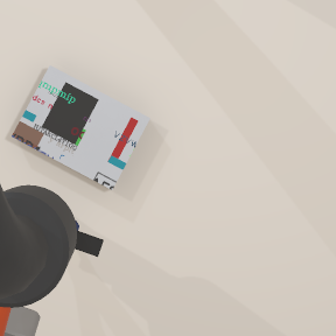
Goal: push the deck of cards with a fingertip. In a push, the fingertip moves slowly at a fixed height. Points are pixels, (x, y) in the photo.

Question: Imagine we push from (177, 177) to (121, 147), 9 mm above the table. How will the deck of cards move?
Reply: It slides along with almost no turn.
